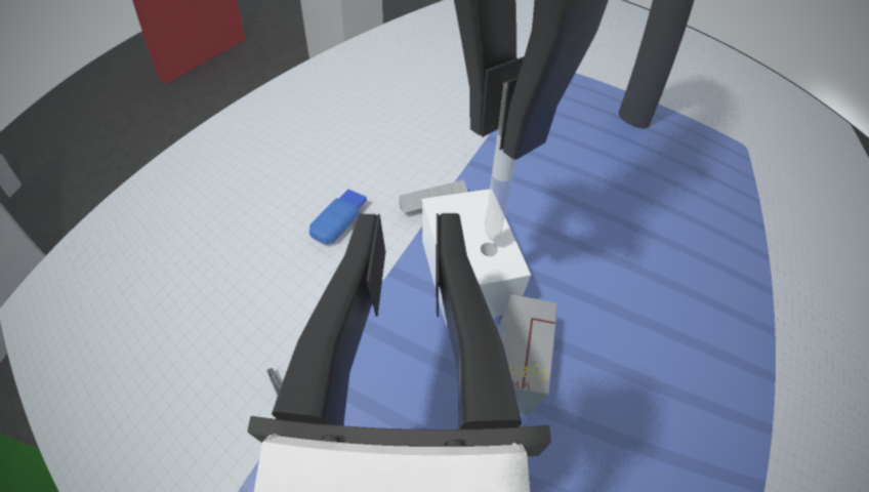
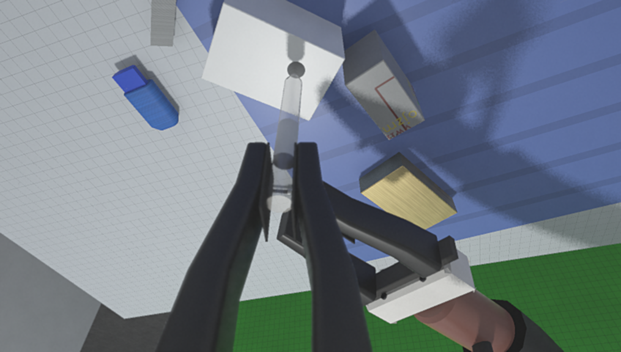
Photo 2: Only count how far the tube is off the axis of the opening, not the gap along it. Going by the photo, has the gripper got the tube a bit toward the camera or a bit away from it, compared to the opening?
A bit toward the camera, 1 mm.
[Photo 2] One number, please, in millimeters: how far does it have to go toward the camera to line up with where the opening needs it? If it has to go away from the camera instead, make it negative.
-1 mm
